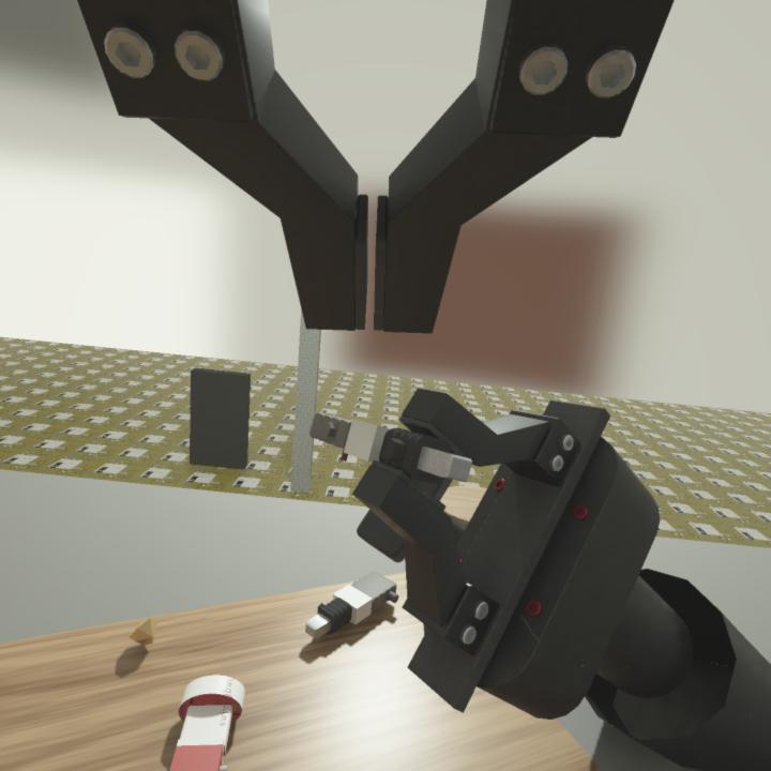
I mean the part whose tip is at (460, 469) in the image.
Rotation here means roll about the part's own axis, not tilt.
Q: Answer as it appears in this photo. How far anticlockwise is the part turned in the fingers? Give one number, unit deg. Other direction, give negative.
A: +20
